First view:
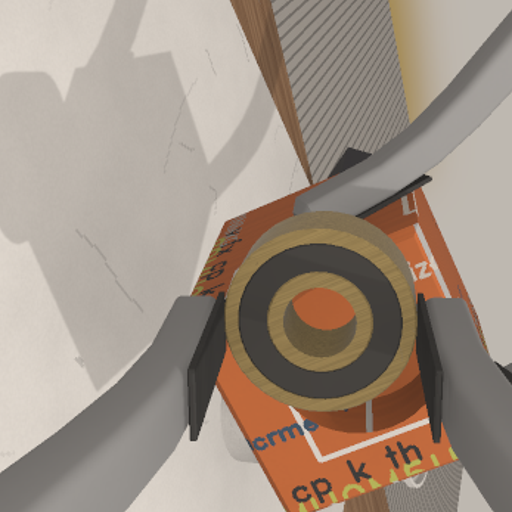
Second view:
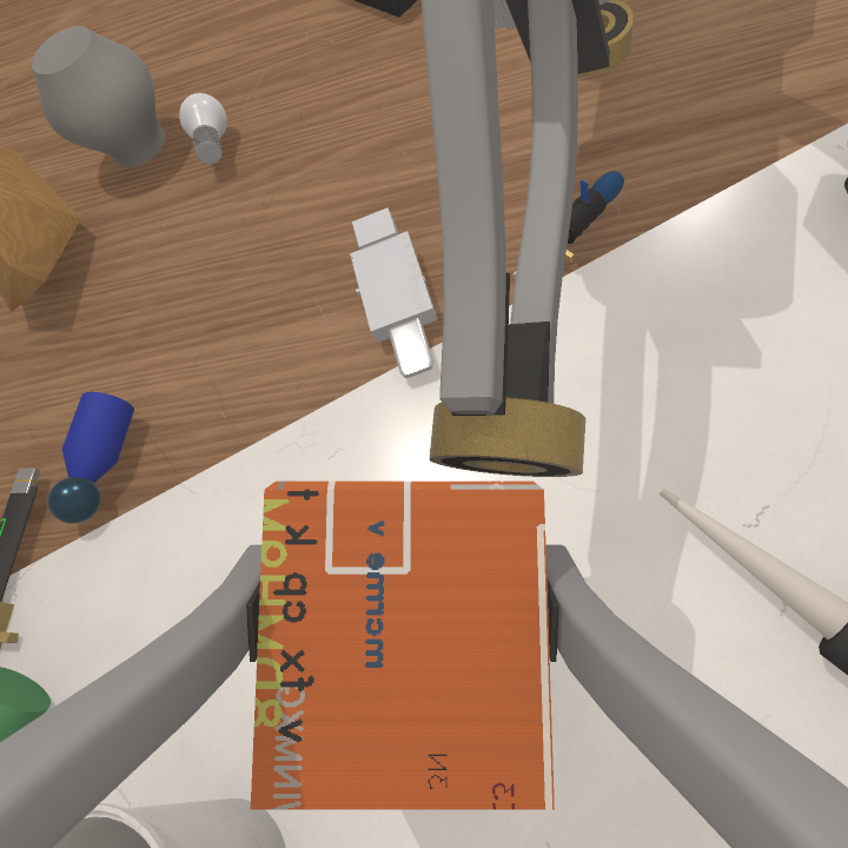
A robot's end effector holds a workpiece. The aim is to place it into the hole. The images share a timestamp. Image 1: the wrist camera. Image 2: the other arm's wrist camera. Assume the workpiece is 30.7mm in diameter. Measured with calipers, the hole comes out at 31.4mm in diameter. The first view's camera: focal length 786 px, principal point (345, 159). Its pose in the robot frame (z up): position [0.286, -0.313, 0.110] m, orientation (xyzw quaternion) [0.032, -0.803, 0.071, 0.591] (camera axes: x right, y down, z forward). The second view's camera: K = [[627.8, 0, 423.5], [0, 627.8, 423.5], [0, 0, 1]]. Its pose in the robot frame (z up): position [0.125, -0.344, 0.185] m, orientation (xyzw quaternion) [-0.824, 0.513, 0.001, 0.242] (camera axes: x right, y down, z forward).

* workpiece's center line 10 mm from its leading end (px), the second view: (508, 418)
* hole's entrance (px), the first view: (356, 358)
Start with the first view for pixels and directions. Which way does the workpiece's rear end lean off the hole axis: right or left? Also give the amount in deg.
left, 3 degrees
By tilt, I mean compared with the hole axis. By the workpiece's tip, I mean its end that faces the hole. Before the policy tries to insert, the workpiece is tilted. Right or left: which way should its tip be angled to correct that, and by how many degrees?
Left, 3 degrees
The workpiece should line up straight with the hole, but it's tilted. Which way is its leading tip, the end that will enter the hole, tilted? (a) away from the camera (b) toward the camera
a
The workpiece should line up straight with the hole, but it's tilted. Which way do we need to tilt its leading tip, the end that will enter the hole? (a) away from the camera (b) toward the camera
b
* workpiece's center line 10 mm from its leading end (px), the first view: (320, 320)
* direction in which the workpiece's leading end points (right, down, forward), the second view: [-0.10, 0.98, -0.17]
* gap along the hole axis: 4 mm
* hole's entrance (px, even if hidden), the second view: (429, 488)
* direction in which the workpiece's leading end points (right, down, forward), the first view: [0.06, -0.19, 0.98]
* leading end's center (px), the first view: (325, 297)
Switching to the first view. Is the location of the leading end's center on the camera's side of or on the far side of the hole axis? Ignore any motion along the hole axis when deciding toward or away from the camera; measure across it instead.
camera's side
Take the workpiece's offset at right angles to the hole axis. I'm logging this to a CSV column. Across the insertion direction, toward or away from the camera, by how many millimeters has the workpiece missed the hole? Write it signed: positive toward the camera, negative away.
14
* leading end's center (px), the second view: (504, 467)
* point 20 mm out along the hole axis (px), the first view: (356, 425)
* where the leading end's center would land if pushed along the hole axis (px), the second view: (505, 488)
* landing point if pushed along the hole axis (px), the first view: (326, 286)
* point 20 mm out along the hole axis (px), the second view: (429, 392)
